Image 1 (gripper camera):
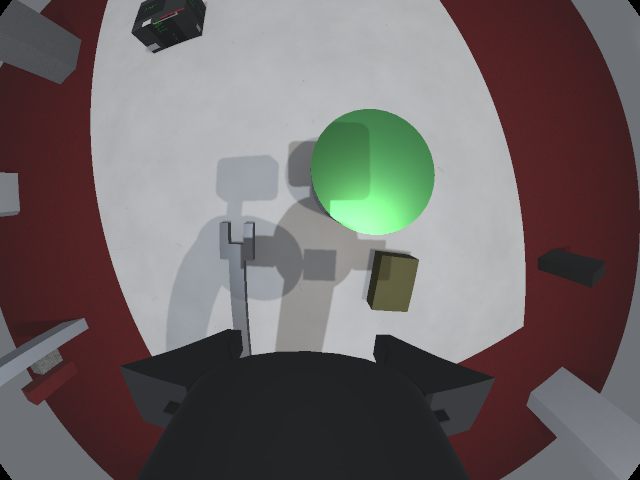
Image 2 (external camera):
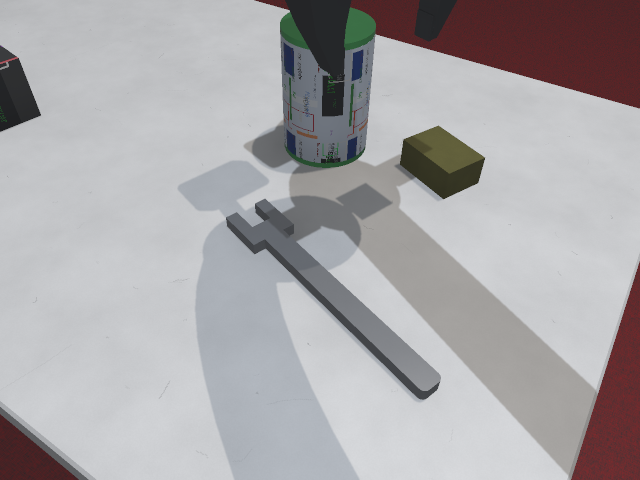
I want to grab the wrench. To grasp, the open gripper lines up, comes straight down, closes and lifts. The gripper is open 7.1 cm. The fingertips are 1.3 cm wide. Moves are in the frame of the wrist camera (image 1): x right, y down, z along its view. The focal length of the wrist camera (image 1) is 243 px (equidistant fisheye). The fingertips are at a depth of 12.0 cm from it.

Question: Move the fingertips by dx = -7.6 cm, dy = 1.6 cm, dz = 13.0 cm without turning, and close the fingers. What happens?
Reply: It's held firmly, and lifts cleanly.

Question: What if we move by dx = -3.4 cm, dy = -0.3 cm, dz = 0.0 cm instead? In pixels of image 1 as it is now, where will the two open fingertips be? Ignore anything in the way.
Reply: [188, 329] and [311, 341]

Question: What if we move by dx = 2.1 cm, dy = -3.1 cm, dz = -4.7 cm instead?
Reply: [253, 312] and [462, 310]

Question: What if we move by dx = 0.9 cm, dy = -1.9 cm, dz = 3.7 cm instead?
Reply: [270, 293] and [376, 296]

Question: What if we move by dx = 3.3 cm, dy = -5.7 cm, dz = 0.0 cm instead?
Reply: [303, 233] and [436, 239]
